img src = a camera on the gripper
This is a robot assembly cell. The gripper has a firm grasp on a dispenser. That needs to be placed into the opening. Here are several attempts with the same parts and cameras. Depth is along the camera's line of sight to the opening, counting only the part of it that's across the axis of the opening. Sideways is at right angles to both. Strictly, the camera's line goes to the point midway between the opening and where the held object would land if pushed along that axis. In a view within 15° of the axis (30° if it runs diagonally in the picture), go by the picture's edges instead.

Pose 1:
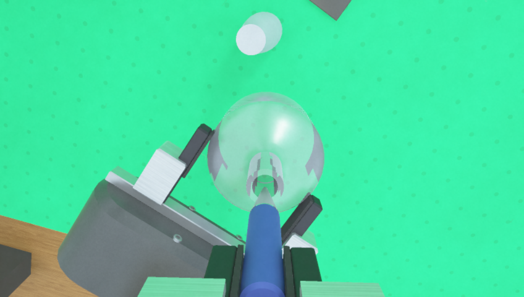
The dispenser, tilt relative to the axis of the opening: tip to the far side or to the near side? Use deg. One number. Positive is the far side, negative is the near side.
0
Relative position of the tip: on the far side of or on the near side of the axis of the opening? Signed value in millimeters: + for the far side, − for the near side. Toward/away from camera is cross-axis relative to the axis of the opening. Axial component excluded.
0.0

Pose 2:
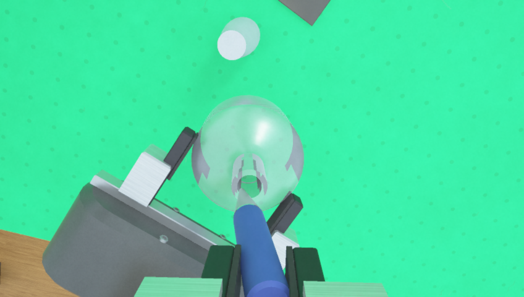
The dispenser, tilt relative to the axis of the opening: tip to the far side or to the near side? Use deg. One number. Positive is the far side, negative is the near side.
0
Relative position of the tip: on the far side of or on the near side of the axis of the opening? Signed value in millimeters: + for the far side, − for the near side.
-2.3

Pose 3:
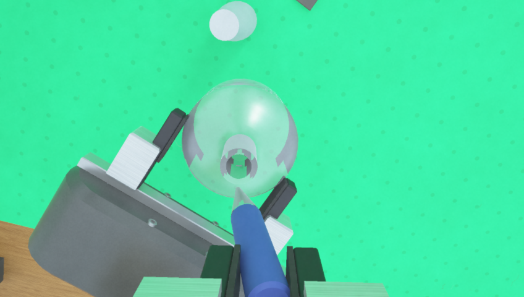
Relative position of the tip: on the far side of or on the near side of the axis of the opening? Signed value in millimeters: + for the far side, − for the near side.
7.8

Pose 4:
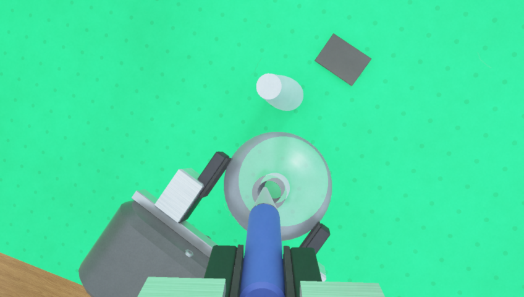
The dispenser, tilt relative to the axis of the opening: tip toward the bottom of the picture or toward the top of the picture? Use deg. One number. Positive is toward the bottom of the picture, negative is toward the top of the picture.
-16
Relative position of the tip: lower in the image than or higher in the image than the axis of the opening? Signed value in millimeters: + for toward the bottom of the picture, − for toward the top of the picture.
-2.9

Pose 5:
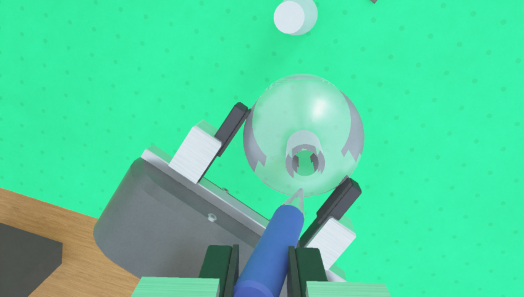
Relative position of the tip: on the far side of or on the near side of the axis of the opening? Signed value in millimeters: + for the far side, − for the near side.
11.2

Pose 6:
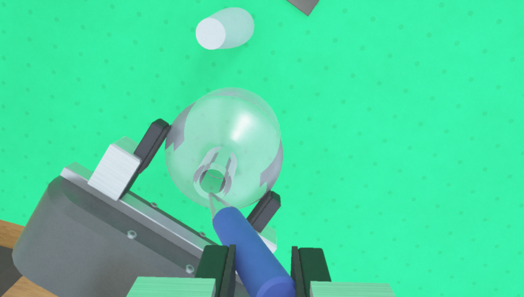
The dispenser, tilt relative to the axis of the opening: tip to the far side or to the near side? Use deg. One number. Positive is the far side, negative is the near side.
10
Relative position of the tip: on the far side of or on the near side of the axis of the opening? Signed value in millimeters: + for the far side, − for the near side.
3.9

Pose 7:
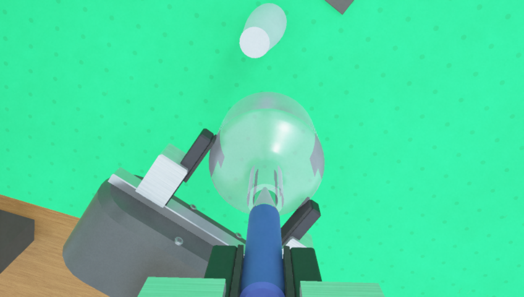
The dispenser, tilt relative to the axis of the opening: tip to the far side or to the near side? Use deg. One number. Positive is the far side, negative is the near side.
5
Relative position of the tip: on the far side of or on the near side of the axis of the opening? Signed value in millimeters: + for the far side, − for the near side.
-7.4

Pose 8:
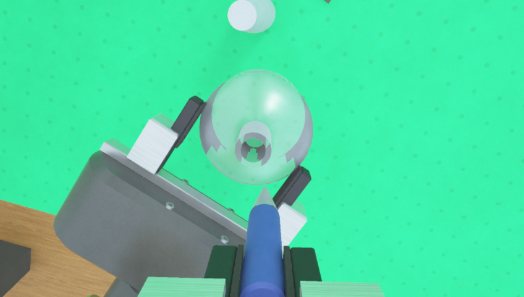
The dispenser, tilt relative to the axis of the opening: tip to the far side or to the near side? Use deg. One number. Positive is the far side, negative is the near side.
0
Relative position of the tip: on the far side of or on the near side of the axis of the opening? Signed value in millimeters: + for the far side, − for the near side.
13.3
